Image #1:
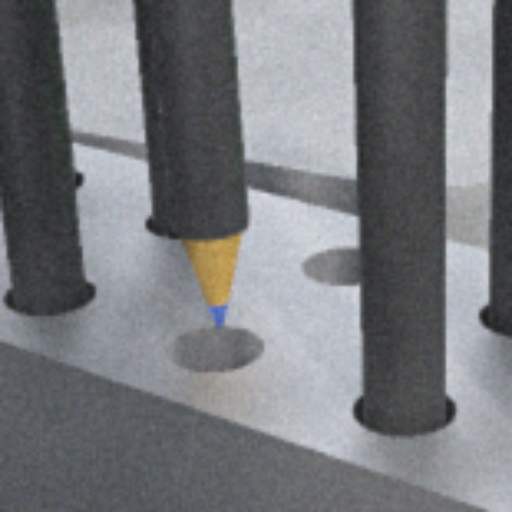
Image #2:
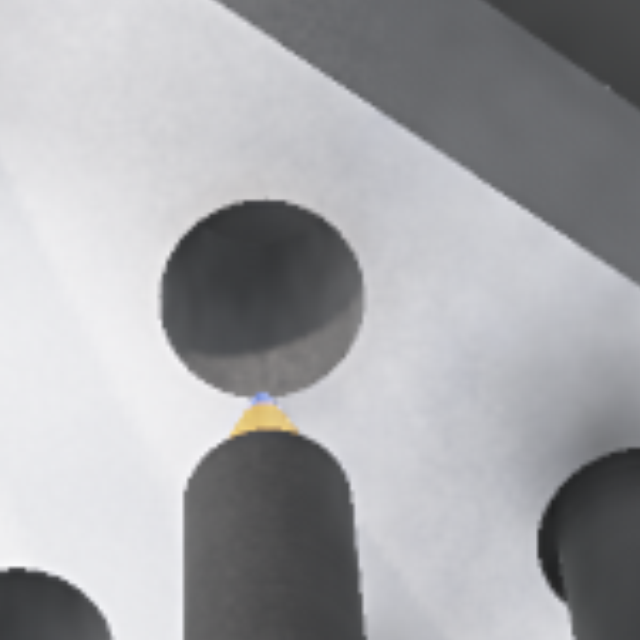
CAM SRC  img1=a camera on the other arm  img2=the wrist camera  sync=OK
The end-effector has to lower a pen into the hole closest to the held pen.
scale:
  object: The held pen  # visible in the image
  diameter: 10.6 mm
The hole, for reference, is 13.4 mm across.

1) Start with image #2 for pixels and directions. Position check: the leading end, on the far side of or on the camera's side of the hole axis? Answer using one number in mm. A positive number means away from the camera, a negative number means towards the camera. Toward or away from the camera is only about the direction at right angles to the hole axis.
6.7

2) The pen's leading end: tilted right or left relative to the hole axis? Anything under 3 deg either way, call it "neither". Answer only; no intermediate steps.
neither
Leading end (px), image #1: (219, 325)
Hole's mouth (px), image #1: (215, 348)
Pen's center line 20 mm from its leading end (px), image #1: (207, 190)
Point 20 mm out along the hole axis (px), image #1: (205, 212)
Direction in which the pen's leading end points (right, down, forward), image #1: [0.03, 0.87, 0.50]
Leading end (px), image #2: (262, 399)
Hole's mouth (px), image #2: (261, 301)
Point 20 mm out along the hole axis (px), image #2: (263, 442)
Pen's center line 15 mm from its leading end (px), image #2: (267, 507)
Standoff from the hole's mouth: 0.2 mm
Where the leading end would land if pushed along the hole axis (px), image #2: (262, 398)
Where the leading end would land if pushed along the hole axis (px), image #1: (219, 326)

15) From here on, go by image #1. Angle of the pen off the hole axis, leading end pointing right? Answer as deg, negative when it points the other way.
1
